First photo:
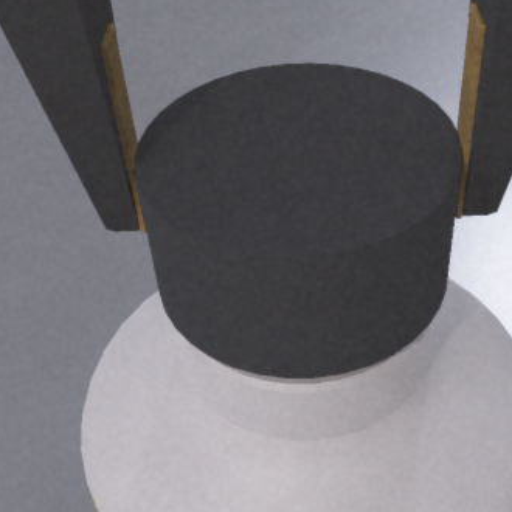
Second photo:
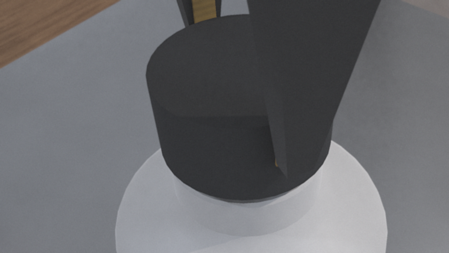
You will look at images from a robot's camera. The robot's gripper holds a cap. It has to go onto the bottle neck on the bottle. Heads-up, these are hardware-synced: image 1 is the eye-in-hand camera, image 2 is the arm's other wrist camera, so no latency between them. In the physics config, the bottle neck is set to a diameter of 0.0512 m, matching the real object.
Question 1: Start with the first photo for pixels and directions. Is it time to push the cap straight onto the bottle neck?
Yes. It's lined up and straight, so guide it straight on.
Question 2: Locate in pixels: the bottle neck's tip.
(302, 283)
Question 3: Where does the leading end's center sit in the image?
(301, 266)
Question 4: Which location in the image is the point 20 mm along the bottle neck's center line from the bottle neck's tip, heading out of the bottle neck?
(298, 203)
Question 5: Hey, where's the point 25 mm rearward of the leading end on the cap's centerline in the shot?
(297, 160)
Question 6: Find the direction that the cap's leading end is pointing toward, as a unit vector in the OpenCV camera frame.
[0.06, 0.73, 0.68]
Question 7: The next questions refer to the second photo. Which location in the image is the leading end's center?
(244, 134)
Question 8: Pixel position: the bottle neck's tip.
(245, 144)
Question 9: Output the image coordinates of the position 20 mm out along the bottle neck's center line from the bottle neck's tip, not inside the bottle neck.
(243, 97)
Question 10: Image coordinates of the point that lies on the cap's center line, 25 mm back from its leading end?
(241, 71)
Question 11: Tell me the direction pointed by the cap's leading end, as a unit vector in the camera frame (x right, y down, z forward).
[0.07, 0.73, 0.68]
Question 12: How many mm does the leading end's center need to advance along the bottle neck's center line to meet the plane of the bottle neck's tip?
4.5 mm
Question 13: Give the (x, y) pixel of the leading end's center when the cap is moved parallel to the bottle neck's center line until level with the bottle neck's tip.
(245, 144)
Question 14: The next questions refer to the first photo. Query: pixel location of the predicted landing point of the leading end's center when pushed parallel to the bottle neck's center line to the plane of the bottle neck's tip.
(302, 283)
